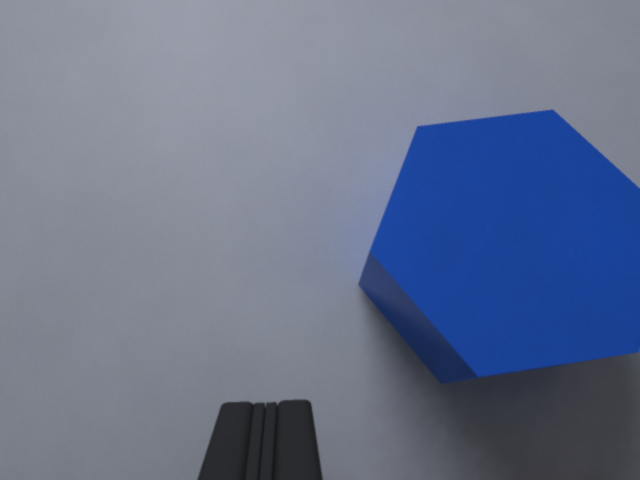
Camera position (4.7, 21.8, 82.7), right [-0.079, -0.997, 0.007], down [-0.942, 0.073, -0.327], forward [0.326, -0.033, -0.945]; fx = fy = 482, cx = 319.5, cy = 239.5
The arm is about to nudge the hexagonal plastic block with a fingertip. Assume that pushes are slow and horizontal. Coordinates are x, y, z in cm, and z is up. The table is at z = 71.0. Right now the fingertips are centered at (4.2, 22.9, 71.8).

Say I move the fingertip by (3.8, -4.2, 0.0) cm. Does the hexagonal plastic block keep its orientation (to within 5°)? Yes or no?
No

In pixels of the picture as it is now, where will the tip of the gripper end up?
(441, 250)

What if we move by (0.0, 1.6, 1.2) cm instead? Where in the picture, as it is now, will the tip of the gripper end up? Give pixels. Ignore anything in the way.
(176, 450)

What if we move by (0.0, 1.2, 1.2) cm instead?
(199, 448)
